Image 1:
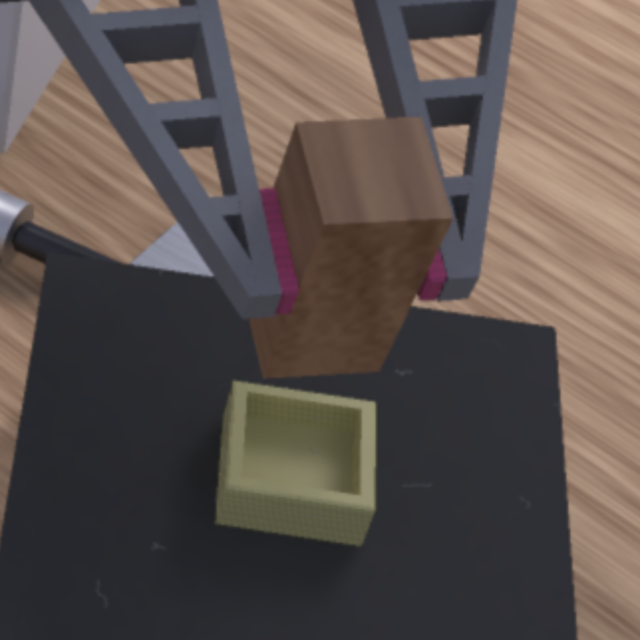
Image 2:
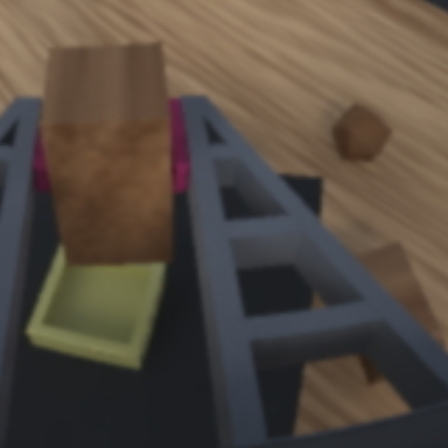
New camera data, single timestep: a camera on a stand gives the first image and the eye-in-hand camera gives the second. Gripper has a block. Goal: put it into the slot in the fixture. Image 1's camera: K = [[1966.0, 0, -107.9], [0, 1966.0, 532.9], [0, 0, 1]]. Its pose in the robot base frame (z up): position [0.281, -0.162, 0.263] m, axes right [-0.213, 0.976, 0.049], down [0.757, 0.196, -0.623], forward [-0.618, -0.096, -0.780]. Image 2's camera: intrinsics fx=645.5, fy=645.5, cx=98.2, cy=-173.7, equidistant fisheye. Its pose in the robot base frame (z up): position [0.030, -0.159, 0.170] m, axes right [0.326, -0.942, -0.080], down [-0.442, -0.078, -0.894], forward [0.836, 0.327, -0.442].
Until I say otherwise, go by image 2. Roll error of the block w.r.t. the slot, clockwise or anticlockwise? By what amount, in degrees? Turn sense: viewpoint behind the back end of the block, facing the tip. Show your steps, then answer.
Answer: Across its tip, its midline runs from [68, 228] to [168, 223]
Matched to the slot, that would run from [71, 218] to [167, 234]
So it's rolled about 16° anticlockwise
Answer: anticlockwise, 16 degrees

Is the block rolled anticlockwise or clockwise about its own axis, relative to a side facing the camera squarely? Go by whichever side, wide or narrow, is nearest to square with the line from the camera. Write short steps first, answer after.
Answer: Across its tip, its midline runs from [68, 228] to [168, 223]
Square to the camera, that would run from [68, 230] to [168, 221]
So it's rolled about 4° clockwise
Answer: clockwise

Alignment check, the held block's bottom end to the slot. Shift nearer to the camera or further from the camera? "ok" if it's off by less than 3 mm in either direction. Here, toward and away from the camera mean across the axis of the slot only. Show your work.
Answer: Image 2: tip at [118, 226], slot at [97, 297]
Image 1: tip at [308, 326], slot at [302, 442]
Let g be the gap along the axis, d the offset away from image 2's camera, and s the offset to the right in image 2
s ≈ 5.9 mm
In image 2 it looks 11.3 mm out along the axis: 0.38 g + 0.92 d - 0.05 s = 11.3
In image 1 it looks 15.6 mm out along the axis: 0.69 g - 0.59 d - 0.42 s = 15.6
Solving: g = 27.3 mm, d = 1.3 mm
Answer: ok

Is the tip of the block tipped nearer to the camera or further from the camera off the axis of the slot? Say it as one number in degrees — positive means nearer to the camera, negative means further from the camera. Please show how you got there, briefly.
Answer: If it were straight, the block would be seen about 28° from end-on
It's seen about 37° from end-on
Its back end leans 37 - 28 = 9° further from the camera, so its tip points nearer to the camera
Answer: 9

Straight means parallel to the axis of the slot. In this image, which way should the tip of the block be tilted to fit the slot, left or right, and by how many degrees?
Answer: Right, 2 degrees

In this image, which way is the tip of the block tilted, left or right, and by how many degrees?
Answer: Left, 2 degrees
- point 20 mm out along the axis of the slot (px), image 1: [332, 349]
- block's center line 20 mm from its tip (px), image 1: [346, 235]
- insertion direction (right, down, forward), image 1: [-0.05, 0.62, 0.78]
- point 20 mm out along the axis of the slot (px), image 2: [88, 257]
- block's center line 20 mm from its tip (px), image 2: [111, 147]
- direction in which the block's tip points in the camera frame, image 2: [0.07, 0.95, 0.30]
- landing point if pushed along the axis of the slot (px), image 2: [126, 287]
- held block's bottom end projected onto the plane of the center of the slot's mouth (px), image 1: [269, 455]

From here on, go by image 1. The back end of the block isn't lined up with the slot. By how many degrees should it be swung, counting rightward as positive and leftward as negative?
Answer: -4°

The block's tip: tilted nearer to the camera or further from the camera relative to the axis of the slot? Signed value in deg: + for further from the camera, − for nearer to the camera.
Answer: 8

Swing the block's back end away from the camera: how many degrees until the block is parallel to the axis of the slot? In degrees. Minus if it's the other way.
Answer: 8
